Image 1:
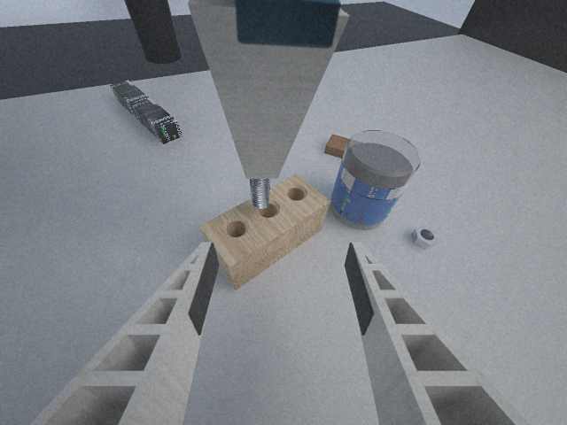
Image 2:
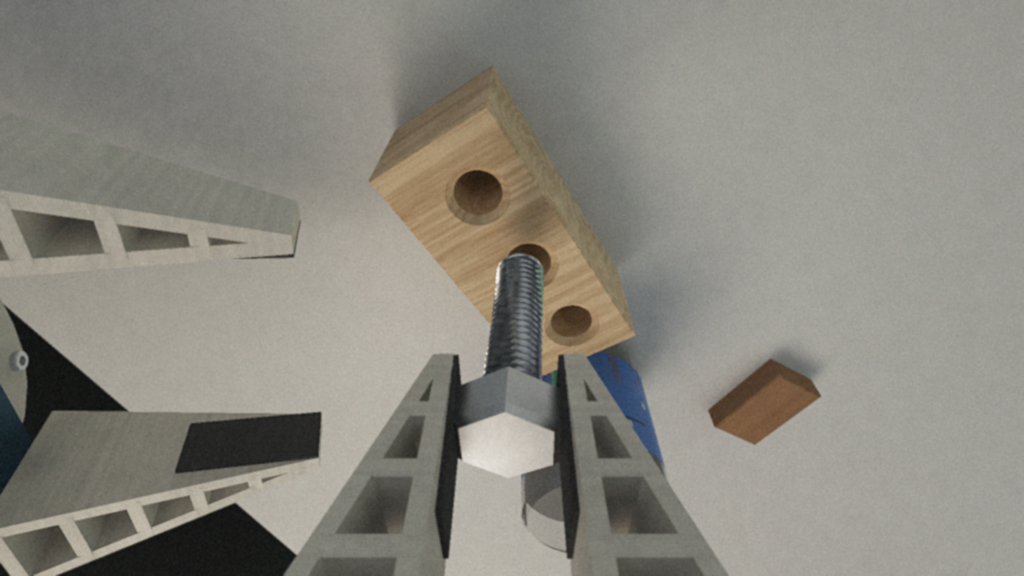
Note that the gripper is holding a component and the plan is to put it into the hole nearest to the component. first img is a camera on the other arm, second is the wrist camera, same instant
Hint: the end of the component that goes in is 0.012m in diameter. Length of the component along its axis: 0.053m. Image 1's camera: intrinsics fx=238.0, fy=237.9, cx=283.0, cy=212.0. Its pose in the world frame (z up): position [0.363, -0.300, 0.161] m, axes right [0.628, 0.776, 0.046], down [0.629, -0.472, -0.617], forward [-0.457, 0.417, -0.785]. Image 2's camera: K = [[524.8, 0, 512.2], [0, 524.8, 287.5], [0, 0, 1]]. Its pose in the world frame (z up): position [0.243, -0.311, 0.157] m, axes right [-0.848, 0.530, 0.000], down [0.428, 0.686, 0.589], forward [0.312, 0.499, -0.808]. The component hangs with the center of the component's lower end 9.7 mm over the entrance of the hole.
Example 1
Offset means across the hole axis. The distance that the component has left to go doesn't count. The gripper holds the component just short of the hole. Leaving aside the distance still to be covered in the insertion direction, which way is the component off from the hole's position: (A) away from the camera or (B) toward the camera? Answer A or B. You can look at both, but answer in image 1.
B
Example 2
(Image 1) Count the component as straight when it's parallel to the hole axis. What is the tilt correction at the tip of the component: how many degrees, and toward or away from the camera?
3° toward the camera
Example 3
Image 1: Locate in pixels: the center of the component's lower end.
[260, 202]
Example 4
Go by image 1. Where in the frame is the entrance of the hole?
[267, 208]
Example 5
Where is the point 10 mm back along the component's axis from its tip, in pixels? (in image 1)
[260, 192]
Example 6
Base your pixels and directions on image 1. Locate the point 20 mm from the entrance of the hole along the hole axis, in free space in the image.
[267, 187]
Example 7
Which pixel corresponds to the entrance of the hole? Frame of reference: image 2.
[528, 266]
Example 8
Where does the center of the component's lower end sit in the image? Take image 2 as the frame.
[520, 271]
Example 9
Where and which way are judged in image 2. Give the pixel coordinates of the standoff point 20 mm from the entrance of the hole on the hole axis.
[530, 312]
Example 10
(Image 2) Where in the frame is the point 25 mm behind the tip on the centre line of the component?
[515, 338]
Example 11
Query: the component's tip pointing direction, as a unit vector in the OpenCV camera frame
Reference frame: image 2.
[0.06, -0.61, 0.79]
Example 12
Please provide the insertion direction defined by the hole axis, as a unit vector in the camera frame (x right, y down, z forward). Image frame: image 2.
[0.00, -0.59, 0.81]
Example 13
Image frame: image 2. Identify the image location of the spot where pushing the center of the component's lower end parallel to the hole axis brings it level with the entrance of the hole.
[520, 251]
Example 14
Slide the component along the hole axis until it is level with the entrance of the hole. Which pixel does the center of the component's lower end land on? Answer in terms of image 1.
[260, 211]
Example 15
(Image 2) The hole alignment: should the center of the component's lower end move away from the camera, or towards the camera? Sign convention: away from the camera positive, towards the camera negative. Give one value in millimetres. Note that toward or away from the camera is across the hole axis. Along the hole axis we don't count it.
5.1
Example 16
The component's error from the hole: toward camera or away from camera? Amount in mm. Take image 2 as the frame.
Toward camera, 5.1 mm.
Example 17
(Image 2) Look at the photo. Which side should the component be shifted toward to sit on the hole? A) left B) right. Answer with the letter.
B
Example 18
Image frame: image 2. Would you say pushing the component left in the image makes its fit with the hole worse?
Yes
